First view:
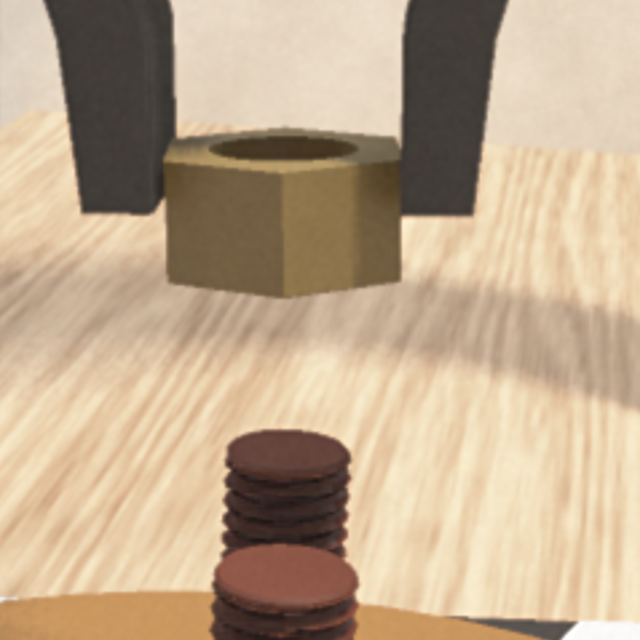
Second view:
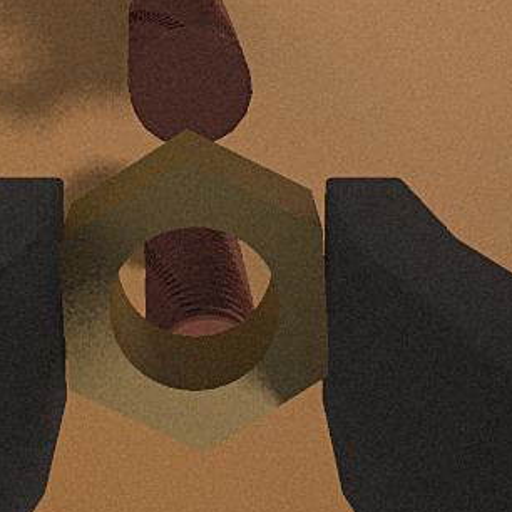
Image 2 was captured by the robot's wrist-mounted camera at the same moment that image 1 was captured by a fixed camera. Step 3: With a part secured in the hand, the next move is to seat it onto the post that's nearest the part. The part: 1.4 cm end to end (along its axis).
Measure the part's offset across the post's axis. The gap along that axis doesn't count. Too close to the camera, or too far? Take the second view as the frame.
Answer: Too far.
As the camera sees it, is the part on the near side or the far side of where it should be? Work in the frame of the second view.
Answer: the far side
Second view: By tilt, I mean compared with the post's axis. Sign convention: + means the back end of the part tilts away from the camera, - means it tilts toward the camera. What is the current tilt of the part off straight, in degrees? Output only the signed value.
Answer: -2.4
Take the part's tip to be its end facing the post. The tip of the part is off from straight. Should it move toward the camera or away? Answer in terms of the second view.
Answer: toward
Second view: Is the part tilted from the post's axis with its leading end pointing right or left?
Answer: right
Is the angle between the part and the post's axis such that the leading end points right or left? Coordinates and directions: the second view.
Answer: right
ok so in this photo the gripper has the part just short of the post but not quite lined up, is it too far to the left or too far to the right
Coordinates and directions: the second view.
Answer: too far to the left
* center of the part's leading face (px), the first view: (284, 268)
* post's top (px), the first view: (288, 448)
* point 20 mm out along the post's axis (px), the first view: (295, 291)
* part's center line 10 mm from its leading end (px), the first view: (284, 180)
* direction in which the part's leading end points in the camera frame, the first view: [0.00, 0.95, 0.32]
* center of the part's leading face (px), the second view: (195, 262)
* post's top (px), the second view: (190, 88)
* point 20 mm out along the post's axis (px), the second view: (198, 132)
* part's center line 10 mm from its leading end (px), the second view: (194, 296)
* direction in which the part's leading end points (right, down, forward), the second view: [0.00, -0.14, 0.99]
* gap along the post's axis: 26.2 mm
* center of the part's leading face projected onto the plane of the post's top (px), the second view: (185, 186)
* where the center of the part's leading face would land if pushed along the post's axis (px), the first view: (275, 484)
